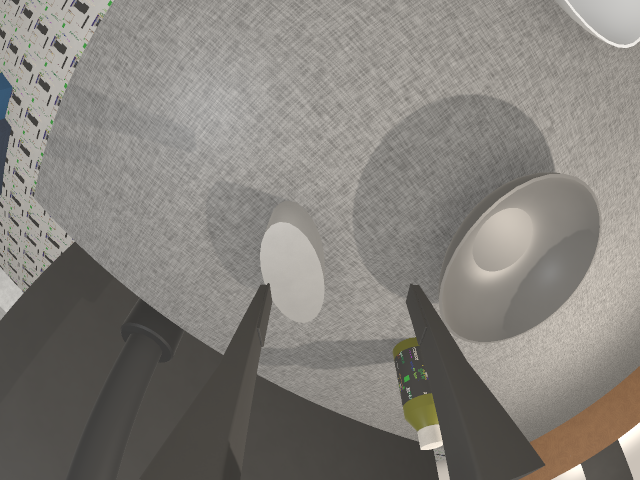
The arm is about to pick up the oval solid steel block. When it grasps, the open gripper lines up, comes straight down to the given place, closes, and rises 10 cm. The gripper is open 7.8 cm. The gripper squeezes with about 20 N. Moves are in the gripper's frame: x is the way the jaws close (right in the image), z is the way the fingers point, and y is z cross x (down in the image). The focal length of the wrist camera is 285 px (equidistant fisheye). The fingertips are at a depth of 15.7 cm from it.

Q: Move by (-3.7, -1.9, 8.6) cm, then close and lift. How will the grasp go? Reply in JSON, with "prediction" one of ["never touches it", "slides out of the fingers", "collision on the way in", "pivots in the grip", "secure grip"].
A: {"prediction": "never touches it"}
